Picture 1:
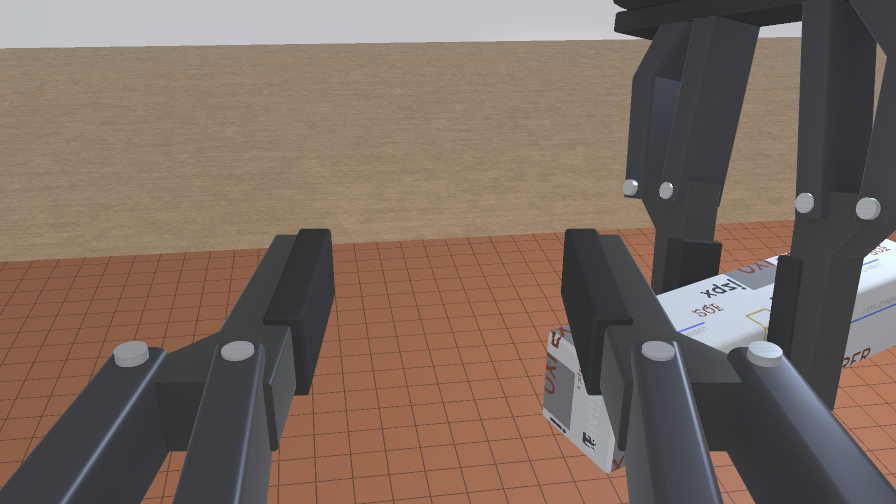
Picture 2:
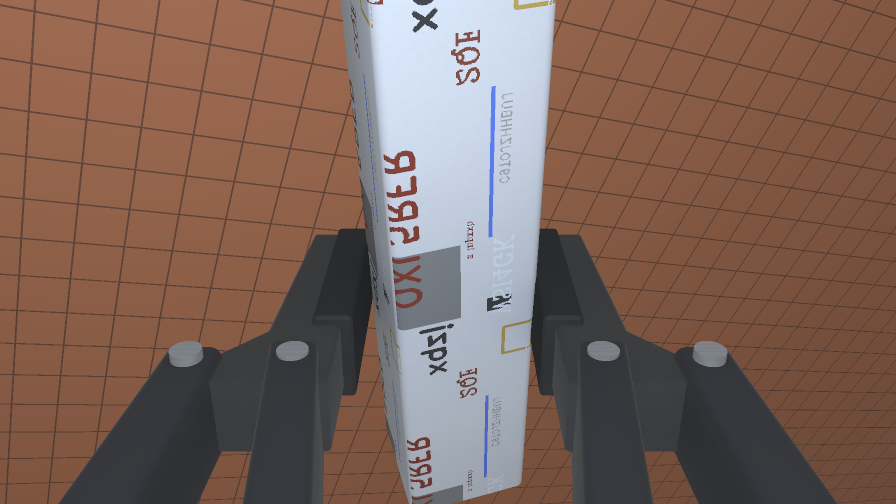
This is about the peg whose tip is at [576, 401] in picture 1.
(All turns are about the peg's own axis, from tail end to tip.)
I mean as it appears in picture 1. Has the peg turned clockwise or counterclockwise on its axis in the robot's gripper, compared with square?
clockwise
